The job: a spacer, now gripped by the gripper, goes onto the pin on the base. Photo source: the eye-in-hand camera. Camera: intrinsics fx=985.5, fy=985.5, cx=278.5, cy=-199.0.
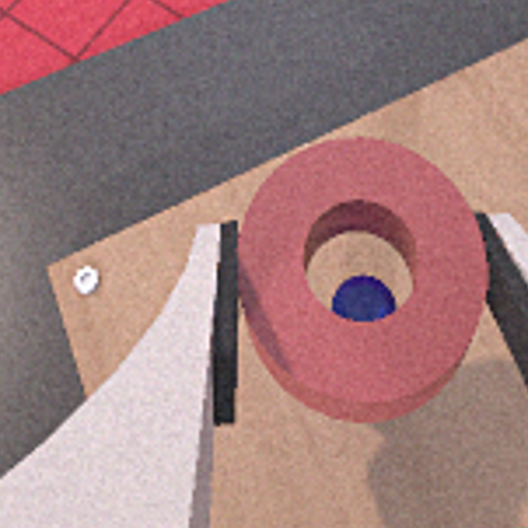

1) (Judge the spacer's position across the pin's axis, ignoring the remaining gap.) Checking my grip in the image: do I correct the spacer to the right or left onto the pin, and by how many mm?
Right, 1.2 mm
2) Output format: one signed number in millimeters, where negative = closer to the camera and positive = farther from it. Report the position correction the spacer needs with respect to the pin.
-1.1
